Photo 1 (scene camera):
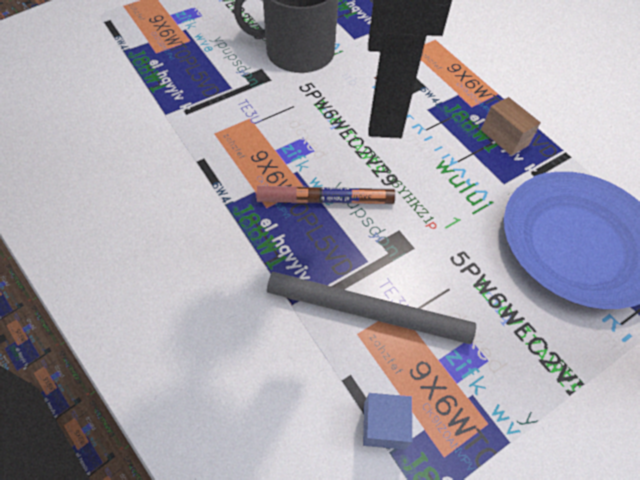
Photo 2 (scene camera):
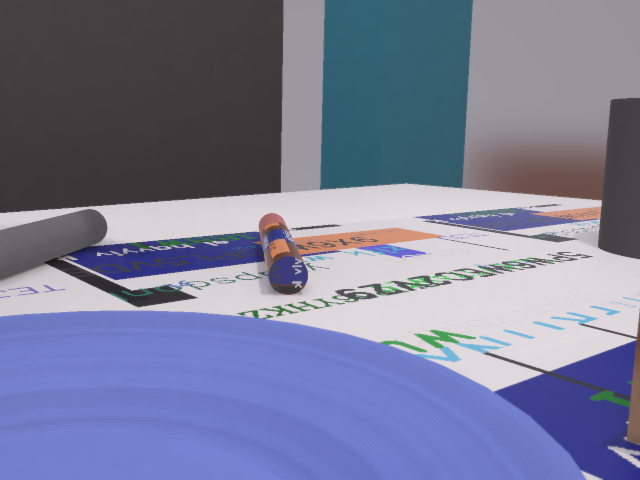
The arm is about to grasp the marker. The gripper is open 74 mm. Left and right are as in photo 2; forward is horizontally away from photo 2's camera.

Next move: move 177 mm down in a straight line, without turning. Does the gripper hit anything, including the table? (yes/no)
yes
